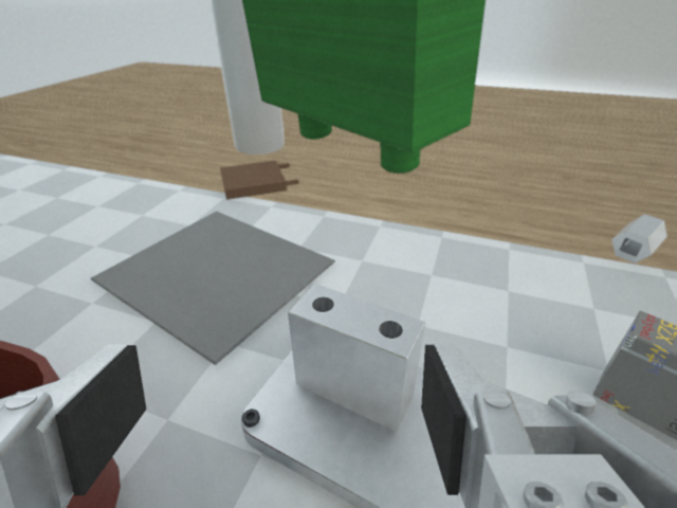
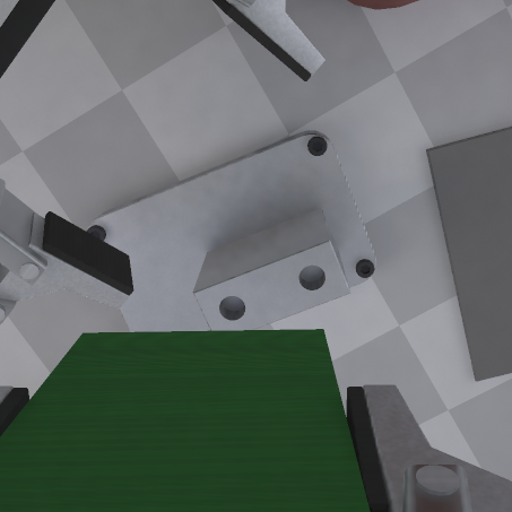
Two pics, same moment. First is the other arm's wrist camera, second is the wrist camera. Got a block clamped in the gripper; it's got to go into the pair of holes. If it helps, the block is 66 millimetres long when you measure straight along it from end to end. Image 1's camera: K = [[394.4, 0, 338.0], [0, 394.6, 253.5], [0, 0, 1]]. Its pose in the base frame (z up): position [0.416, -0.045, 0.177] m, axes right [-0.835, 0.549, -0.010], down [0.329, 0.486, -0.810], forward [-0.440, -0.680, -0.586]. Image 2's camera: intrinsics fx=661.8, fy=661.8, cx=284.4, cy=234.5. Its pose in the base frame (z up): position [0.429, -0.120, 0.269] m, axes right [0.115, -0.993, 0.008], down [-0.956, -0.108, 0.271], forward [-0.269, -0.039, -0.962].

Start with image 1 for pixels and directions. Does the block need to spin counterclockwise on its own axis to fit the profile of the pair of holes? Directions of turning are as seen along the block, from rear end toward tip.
Yes
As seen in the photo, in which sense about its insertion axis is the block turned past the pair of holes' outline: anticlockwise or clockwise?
clockwise
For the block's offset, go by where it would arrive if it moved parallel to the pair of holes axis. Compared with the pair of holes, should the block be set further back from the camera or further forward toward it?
Further back
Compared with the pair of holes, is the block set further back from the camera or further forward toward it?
Further forward
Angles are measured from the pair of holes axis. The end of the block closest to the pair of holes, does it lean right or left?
It leans right.
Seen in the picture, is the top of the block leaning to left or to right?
left
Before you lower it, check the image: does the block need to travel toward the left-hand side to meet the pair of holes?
No
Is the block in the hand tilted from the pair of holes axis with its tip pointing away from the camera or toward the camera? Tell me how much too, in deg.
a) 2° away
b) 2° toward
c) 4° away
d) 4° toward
a
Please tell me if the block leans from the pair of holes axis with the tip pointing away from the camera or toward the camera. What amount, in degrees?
Away, 2°
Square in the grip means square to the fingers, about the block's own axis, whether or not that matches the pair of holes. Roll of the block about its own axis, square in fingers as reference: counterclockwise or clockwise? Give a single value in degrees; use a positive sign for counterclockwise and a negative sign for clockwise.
0
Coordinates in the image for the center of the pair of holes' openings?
(355, 316)
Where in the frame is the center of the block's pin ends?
(354, 148)
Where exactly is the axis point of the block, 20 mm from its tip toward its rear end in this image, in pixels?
(348, 46)
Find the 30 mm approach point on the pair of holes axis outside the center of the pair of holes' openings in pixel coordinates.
(357, 247)
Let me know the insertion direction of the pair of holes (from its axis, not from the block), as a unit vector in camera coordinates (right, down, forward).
[0.01, 0.81, 0.59]
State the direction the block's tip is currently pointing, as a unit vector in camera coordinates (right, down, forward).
[0.08, 0.79, 0.61]
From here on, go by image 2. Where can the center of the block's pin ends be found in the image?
(208, 353)
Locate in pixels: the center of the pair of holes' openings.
(272, 293)
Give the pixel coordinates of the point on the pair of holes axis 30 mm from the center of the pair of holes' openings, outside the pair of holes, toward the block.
(270, 333)
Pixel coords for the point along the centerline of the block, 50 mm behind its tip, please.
(176, 495)
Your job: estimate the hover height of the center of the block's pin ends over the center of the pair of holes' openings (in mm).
68.3 mm
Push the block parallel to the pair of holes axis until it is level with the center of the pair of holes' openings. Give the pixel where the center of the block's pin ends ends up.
(231, 253)
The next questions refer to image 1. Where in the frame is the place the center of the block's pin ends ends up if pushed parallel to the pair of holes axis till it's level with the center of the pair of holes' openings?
(351, 355)
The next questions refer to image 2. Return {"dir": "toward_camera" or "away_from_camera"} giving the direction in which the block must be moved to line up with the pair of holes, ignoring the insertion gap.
{"dir": "away_from_camera"}
